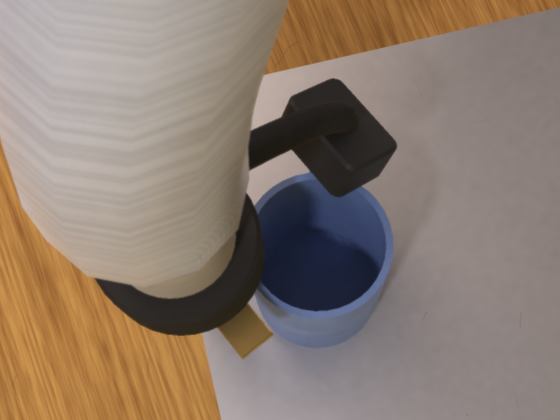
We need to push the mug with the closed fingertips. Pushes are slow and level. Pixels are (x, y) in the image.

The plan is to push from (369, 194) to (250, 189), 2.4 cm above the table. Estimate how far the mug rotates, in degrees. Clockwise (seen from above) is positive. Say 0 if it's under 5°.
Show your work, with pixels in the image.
In the image, it goes mostly left.
The center of mass is at (317, 258). Projected to the push's height, it's at (317, 266).
The push's line passes above the center of mass.
Pushing left, above the center of mass, turns it counterclockwise.
Answer: -48
